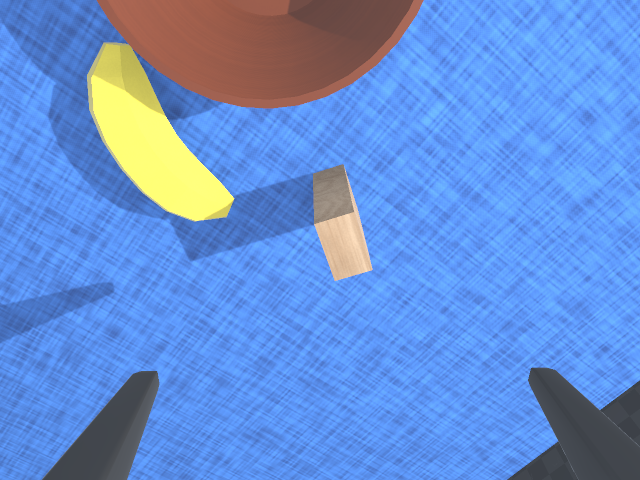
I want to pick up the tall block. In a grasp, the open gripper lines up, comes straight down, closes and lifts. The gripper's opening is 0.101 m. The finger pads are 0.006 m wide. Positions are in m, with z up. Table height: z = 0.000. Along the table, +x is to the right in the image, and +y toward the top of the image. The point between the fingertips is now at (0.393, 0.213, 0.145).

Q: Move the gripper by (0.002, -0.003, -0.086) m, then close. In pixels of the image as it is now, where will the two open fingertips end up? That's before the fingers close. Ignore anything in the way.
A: (219, 246) and (452, 246)

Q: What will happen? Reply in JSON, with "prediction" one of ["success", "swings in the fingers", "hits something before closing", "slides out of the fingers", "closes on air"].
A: {"prediction": "success"}

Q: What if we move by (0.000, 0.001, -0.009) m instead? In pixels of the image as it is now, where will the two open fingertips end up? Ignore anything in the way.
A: (166, 353) and (518, 350)

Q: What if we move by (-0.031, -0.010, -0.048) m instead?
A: (113, 309) and (388, 307)
